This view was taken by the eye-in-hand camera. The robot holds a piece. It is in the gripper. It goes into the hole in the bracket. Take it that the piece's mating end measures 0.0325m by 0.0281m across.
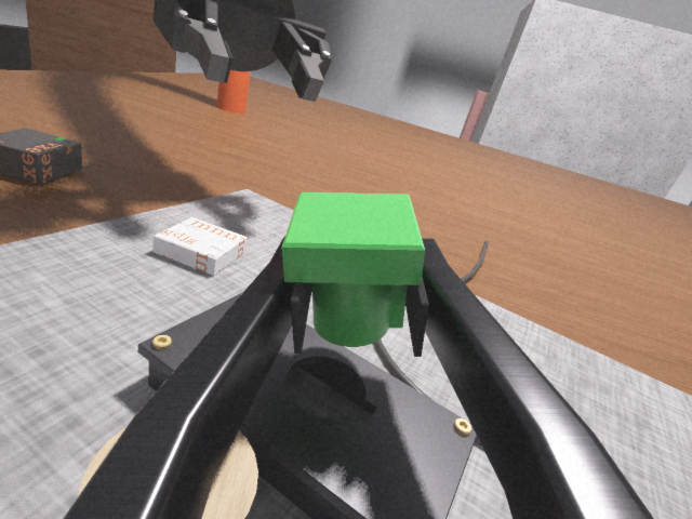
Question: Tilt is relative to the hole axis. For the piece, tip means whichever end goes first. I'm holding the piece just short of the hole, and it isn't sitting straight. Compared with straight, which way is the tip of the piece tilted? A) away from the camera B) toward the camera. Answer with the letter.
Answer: A
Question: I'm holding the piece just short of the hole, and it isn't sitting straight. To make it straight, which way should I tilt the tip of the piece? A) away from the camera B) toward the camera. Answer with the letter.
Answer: B
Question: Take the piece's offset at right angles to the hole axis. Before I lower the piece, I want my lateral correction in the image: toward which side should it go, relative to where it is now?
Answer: The left.
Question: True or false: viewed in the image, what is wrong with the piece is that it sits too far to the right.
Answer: True
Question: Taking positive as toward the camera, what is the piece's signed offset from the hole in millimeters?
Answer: -14 mm
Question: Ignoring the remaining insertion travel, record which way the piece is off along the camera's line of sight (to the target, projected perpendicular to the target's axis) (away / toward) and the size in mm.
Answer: Away, 14 mm
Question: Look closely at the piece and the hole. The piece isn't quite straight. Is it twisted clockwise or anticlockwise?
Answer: anticlockwise
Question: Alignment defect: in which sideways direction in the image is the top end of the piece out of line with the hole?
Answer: Left
